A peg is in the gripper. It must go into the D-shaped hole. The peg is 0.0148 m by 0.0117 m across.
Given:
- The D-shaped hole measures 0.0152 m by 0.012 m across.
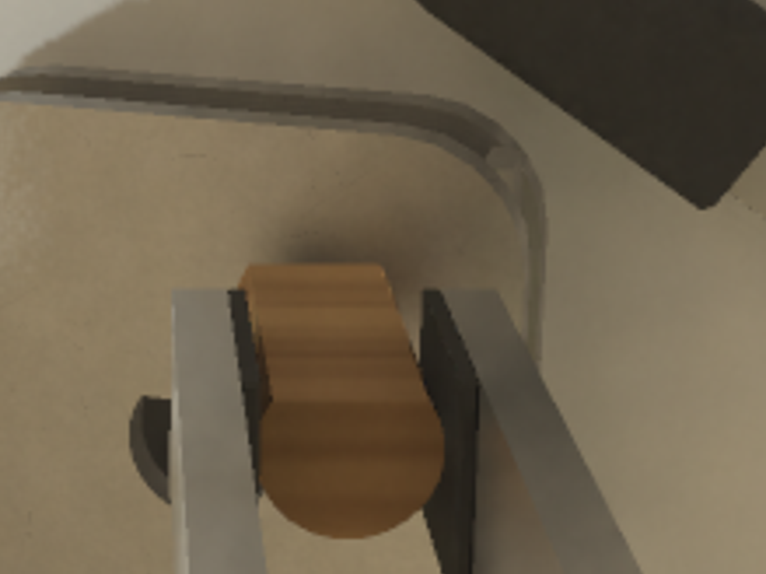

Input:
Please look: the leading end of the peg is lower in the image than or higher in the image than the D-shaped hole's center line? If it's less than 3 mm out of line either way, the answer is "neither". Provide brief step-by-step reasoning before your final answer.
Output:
Tip at (313, 308), D-shaped hole at (202, 445)
Gap along the axis ≈ 2.5 mm
Pushed straight in, it lands at (319, 299)
Its miss has a component of 160.8 px up in the image
Scale that way ≈ 9.75 px/mm
Offset = 160.8 / 9.75 = 16.5 mm
Answer: Higher
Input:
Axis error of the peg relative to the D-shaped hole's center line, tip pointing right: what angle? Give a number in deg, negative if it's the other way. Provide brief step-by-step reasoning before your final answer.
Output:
Tip at (313, 308)
30 mm back along its center line: (345, 436)
If it were straight, that would be at (224, 433)
The difference has a component of 117.6 px right
At about 12.27 px/mm, that's 117.6 / 12.27 = 9.6 mm
Its back end leans asin(9.6 / 30) = 19° that way, so its tip points left
Answer: -19
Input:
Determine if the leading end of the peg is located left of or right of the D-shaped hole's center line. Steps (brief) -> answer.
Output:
Tip at (313, 308), D-shaped hole at (202, 445)
Gap along the axis ≈ 2.5 mm
Pushed straight in, it lands at (319, 299)
Its miss has a component of 116.1 px right
Scale that way ≈ 10.15 px/mm
Offset = 116.1 / 10.15 = 11.4 mm
Answer: Right
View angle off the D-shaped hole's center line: 29°
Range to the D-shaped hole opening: 21.2 cm
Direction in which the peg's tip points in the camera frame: [0.00, -0.22, 0.97]
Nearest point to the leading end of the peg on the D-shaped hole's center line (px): (194, 455)
